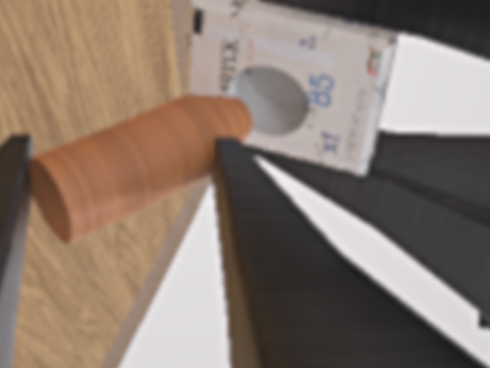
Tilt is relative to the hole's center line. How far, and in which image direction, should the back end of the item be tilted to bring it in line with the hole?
30° to the right

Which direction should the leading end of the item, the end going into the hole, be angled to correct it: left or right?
left

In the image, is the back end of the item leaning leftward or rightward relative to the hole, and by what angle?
Leftward, 30°

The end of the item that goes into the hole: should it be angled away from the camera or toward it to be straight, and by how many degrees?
Away from the camera, 12°

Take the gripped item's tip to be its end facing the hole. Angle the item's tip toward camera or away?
away

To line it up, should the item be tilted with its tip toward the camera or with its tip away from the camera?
Tilt it 12° with its tip away from the camera.

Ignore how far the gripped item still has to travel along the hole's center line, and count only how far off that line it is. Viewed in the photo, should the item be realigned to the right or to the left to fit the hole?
Right

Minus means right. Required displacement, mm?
-4 mm

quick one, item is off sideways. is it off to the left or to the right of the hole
to the left

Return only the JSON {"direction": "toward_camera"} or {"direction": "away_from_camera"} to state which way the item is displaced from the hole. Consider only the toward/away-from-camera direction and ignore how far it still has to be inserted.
{"direction": "away_from_camera"}

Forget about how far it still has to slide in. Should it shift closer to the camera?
Yes
